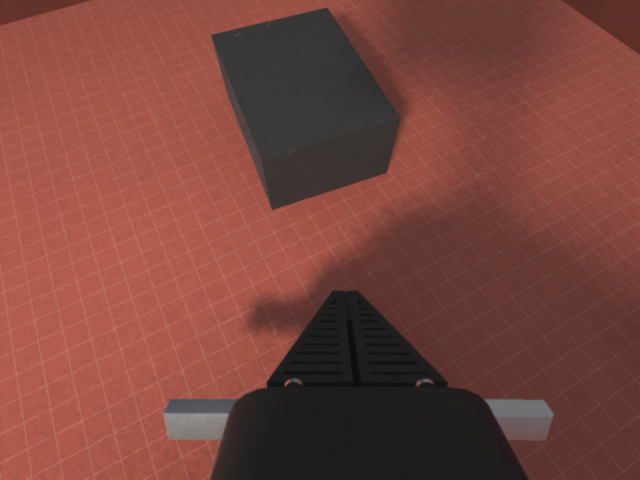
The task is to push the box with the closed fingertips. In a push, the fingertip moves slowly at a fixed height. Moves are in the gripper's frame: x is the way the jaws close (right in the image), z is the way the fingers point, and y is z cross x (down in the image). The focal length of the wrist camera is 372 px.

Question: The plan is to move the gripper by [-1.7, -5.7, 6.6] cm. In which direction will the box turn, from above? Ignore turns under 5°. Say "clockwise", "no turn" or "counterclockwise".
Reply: no turn
